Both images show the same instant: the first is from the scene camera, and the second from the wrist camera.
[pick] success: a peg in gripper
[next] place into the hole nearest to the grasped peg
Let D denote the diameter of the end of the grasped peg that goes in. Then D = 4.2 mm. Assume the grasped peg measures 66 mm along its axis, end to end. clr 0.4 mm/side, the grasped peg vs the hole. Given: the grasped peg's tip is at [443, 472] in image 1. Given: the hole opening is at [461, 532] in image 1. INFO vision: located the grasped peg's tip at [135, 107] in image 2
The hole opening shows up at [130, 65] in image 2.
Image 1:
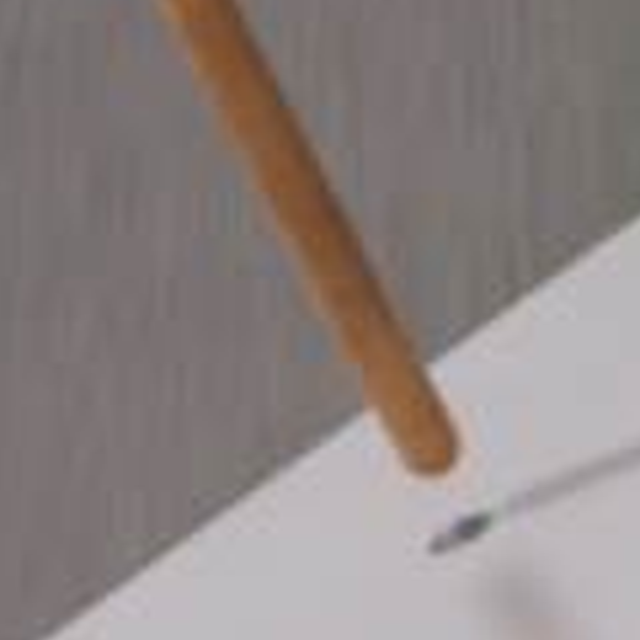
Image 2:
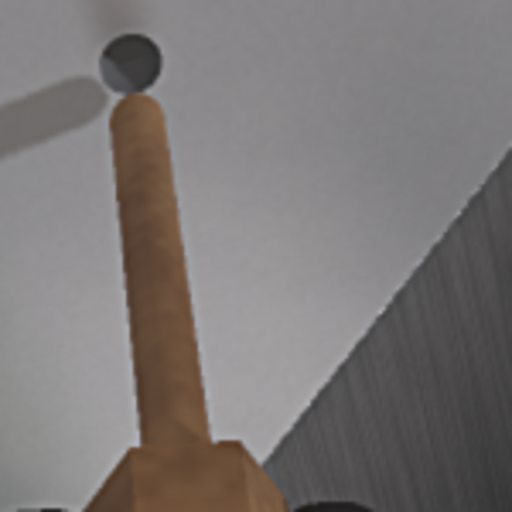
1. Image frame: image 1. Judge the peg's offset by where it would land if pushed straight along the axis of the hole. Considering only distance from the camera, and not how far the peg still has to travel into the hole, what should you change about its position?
Move it closer to the camera
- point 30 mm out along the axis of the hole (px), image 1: [242, 139]
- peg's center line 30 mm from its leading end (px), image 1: [235, 72]
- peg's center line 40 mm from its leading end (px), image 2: [182, 496]
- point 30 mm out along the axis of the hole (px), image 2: [178, 319]
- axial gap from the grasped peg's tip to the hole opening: 3.9 mm
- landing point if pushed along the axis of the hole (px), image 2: [130, 79]
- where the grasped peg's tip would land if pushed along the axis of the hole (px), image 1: [470, 522]
